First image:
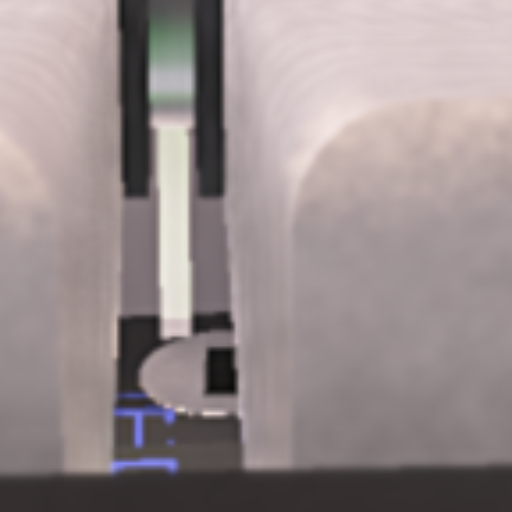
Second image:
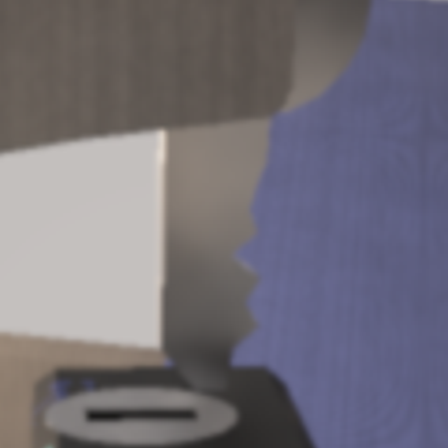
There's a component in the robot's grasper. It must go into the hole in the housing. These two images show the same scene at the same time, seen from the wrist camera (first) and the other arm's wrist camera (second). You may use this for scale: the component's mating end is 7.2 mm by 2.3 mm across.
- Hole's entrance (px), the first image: (221, 371)
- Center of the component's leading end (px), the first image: (176, 331)
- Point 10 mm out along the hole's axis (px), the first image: (214, 255)
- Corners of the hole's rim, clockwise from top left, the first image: (206, 348), (239, 346), (238, 395), (203, 396)
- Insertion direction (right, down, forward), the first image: [0.06, 0.97, 0.22]
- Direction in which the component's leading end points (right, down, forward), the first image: [0.01, 0.98, 0.22]
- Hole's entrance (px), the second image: (141, 415)
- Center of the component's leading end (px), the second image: (208, 384)
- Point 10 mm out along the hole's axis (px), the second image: (141, 272)
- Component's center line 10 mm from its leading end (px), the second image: (212, 247)
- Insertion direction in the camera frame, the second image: [-0.01, 0.95, 0.30]
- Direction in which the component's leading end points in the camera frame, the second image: [-0.02, 0.94, 0.35]
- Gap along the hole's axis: 1.1 mm
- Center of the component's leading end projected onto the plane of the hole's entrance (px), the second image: (208, 398)
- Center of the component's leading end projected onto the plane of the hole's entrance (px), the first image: (176, 342)
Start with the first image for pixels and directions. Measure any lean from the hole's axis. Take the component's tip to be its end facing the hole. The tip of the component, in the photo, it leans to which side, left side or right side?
left
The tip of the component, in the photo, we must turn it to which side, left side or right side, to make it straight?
right
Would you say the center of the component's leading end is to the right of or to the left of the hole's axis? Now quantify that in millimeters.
3.5 mm left
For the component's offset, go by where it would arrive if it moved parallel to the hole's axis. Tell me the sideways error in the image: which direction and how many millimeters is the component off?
Left, 3.5 mm
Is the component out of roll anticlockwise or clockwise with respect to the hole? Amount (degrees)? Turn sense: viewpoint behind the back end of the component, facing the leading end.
3° anticlockwise
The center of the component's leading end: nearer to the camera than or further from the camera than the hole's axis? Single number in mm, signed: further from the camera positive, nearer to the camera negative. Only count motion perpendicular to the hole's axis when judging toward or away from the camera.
5.2
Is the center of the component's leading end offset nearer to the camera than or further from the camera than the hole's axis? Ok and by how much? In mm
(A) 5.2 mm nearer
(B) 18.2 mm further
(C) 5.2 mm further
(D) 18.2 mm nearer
C
